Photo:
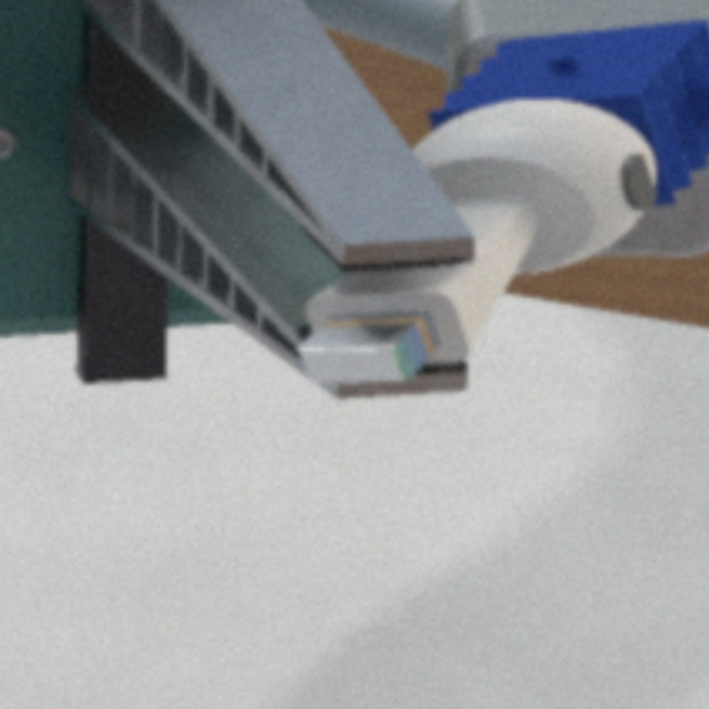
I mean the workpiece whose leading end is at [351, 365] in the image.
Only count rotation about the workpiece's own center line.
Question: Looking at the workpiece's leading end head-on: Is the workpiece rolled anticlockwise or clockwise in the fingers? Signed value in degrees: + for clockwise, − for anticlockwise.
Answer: -16

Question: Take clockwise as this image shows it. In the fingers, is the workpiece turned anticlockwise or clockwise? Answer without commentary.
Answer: anticlockwise

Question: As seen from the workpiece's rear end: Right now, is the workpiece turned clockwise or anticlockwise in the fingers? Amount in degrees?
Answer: 16° clockwise

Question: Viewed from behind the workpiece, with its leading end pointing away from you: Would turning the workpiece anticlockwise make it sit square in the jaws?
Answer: yes
